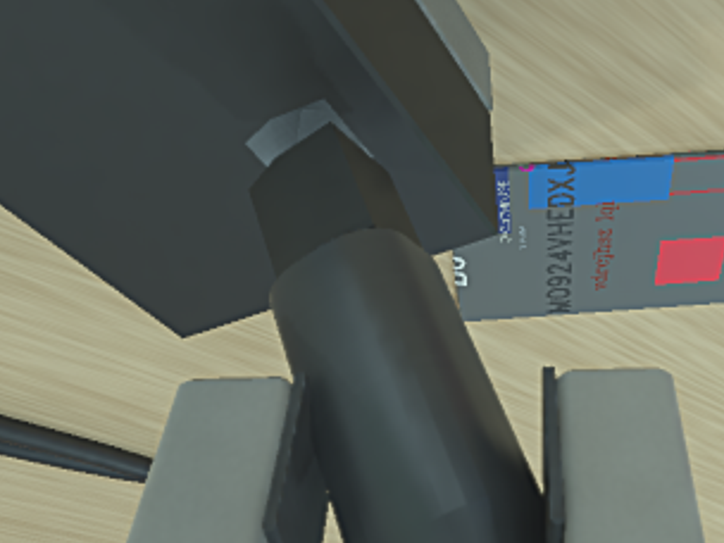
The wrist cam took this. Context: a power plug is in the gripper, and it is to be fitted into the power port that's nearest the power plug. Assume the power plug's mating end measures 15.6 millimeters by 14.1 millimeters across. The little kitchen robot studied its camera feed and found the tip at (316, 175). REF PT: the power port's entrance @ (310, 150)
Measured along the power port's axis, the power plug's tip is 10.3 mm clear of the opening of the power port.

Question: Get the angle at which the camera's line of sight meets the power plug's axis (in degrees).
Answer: 53 degrees
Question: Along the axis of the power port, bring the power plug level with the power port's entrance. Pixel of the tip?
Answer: (323, 120)
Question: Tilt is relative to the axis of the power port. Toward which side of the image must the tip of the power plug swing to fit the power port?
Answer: Right
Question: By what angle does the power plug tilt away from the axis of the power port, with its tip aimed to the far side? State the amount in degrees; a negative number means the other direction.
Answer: -1
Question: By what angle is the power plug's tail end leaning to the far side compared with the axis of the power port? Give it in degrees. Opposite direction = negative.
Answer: 1
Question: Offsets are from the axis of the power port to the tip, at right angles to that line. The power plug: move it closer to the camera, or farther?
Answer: Farther
